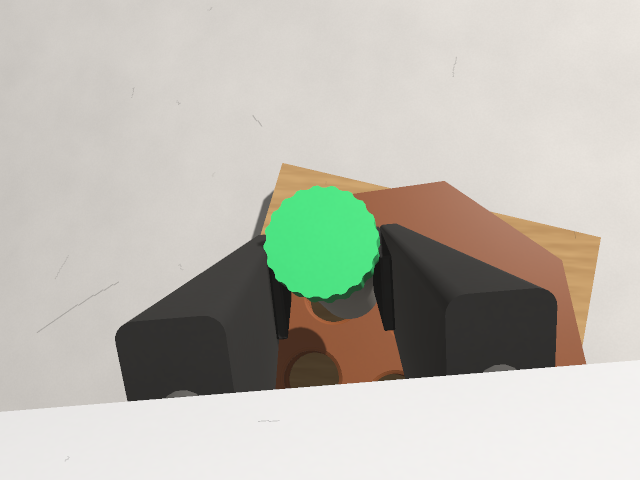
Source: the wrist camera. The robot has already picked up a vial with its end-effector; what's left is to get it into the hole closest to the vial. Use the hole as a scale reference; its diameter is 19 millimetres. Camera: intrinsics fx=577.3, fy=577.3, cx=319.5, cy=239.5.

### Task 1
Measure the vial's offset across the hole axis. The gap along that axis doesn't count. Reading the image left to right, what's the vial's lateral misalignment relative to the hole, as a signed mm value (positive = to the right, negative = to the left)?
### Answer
+6 mm

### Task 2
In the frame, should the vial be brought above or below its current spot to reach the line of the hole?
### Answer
Above

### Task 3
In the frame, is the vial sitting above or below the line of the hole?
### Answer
Below

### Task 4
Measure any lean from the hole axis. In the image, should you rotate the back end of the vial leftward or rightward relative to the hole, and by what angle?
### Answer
Rightward, 4°
